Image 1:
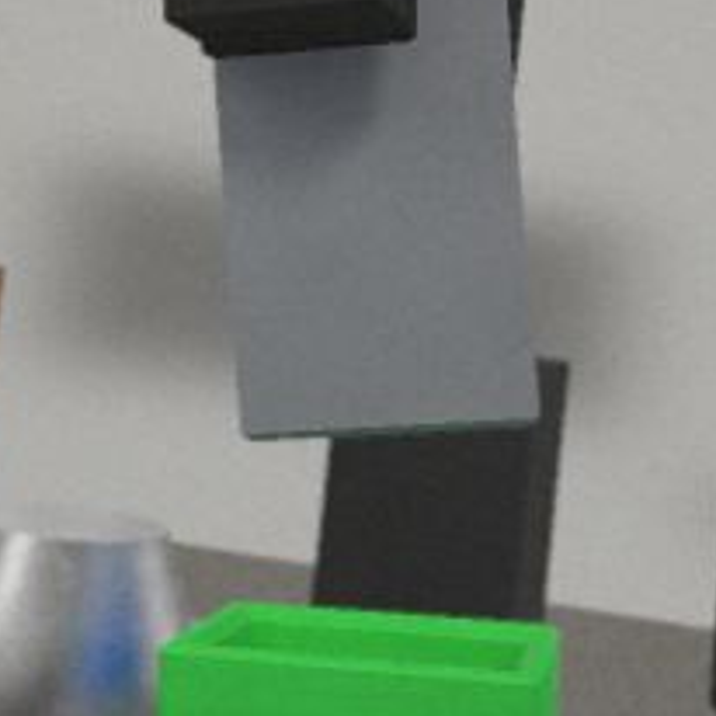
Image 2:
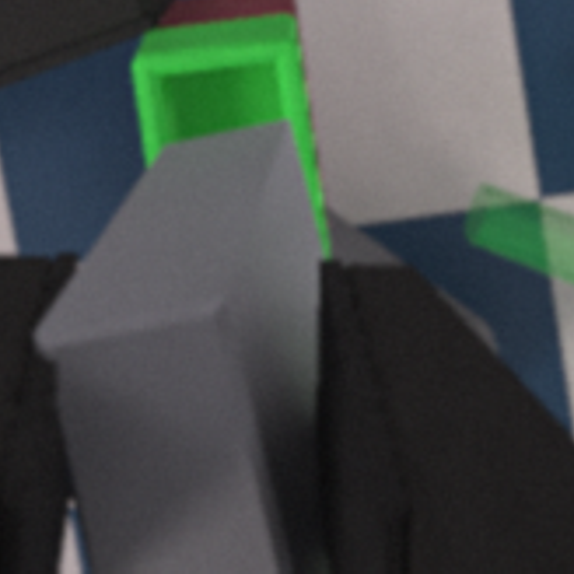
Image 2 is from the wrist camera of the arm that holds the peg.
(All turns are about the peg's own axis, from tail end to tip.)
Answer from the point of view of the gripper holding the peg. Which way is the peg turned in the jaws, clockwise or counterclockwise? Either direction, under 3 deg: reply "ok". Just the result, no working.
counterclockwise

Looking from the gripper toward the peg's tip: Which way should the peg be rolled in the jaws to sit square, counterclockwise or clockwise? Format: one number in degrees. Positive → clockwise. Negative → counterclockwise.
+16

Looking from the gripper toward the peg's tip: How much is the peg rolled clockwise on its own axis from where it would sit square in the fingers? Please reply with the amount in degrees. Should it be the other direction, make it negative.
-16

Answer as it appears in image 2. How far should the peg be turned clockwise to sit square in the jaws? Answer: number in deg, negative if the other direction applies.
+16
